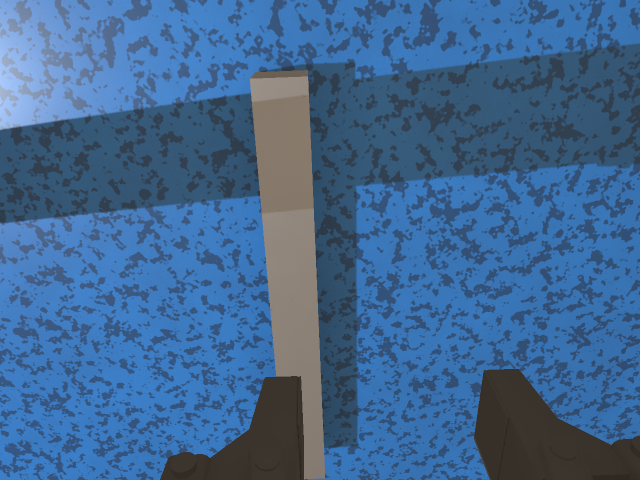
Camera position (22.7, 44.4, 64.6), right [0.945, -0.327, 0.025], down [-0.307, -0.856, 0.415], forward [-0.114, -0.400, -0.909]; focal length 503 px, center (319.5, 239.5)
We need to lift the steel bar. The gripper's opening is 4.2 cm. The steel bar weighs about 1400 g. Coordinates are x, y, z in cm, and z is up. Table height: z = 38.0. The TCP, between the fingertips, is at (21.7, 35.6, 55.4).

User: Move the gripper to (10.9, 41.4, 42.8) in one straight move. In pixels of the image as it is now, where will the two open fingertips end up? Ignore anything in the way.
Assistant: (31, 177) and (126, 175)

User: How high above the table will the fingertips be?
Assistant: 4.8 cm

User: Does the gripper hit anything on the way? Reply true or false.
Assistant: false

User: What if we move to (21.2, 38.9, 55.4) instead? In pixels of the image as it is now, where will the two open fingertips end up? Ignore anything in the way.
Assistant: (230, 307) and (427, 301)

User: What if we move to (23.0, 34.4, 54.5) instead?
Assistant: (365, 407) and (525, 401)

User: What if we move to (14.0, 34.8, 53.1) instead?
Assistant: (71, 444) and (211, 439)

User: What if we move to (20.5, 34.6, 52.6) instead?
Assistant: (276, 379) and (416, 374)

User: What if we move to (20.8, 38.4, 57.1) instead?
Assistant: (207, 382) and (431, 375)
